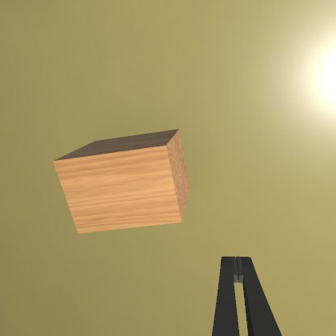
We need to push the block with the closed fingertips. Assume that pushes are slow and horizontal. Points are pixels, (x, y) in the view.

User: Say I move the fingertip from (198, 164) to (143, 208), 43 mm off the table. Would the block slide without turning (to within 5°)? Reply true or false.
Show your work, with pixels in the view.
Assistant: In the view, it goes mostly left.
The center of mass is at (133, 176). Projected to the push's height, it's at (129, 181).
The push's line passes below the center of mass.
Pushing left, below the center of mass, turns it clockwise.
Answer: false
